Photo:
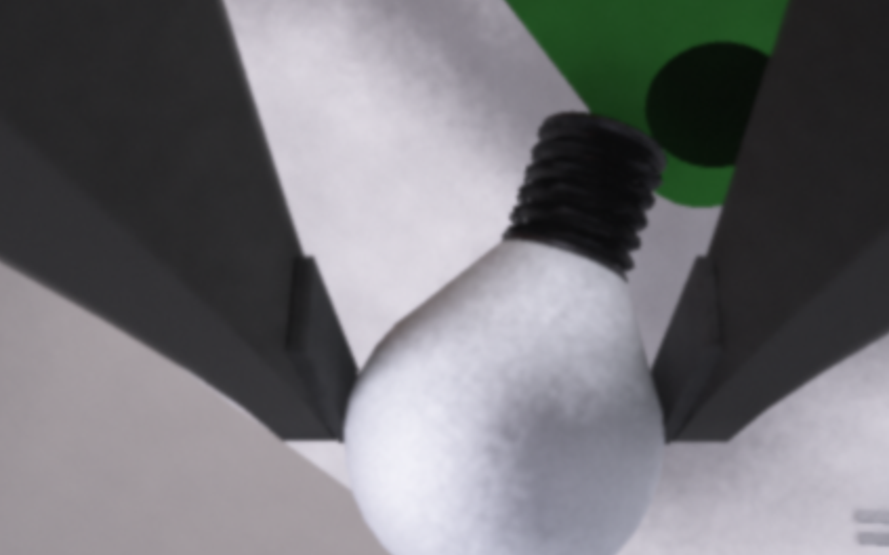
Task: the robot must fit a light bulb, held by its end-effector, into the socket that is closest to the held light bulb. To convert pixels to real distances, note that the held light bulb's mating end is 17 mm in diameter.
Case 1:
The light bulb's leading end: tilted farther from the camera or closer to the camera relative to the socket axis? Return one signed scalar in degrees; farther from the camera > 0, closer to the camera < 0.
-33
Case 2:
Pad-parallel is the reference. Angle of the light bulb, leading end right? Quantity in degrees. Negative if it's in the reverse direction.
19
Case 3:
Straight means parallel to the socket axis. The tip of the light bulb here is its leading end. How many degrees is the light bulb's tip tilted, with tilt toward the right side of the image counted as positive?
10°
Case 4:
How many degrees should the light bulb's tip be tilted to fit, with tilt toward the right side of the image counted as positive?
-10°
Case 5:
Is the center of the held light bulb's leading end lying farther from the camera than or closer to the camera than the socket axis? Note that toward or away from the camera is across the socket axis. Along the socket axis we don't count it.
farther
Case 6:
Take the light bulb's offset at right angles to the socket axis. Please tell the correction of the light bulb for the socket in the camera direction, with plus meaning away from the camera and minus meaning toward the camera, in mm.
-3 mm
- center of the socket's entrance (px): x=717, y=108
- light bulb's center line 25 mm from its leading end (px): x=540, y=330
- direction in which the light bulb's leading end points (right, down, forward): [0.32, -0.94, 0.11]
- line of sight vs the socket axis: 32°
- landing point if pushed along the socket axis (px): x=609, y=121
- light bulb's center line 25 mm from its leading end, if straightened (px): x=578, y=277
